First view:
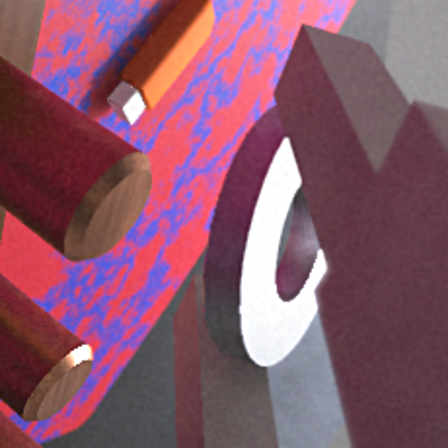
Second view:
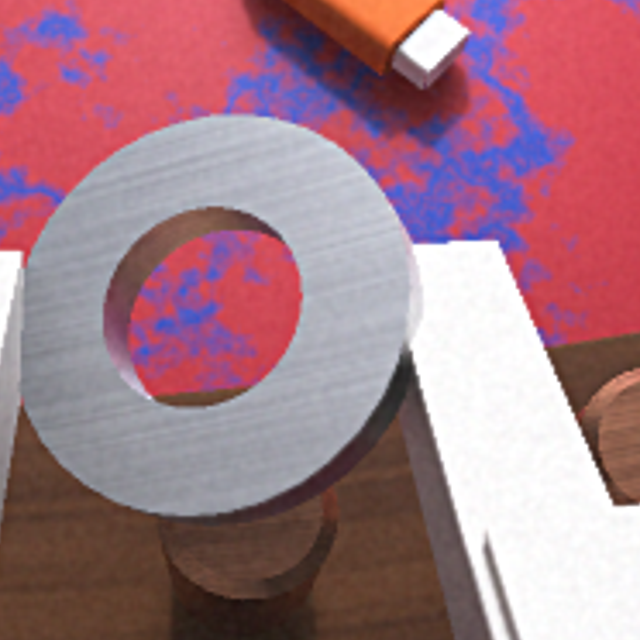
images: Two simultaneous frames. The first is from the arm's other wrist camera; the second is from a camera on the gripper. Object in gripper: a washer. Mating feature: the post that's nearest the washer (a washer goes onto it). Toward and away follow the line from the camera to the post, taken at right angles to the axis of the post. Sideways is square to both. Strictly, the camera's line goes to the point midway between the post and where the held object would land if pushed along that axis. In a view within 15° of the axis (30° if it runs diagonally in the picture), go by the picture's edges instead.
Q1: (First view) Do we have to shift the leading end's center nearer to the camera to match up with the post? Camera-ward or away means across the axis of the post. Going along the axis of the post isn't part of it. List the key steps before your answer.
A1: Leading end at (267, 230), post at (118, 215)
Gap along the axis ≈ 19.2 mm
Pushed straight on, it lands at (176, 172)
Its miss has a component of 24.0 px further from the camera
Scale that way ≈ 2.04 px/mm
Offset = 24.0 / 2.04 = 11.8 mm
So: Yes
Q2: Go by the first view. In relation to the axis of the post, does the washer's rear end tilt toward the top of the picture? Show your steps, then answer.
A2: Leading end at (267, 230)
10 mm back along its center line: (322, 242)
If it were straight, that would be at (317, 261)
The difference has a component of 18.2 px toward the top of the picture
At about 6.12 px/mm, that's 18.2 / 6.12 = 3.0 mm
Its rear end leans asin(3.0 / 10) = 17° that way, so its leading end points toward the bottom of the picture
So: Yes
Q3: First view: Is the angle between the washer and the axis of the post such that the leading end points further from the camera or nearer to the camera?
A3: Further
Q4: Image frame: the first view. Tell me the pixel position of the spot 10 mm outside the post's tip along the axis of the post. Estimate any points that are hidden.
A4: (167, 249)
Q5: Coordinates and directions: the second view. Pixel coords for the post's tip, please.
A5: (247, 508)
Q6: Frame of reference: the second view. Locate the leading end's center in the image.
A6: (222, 324)
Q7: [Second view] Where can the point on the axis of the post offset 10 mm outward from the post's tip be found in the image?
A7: (249, 490)
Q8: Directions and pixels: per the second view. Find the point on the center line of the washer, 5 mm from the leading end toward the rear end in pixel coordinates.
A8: (204, 309)
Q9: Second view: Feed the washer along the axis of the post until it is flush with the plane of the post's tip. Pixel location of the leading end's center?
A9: (222, 378)
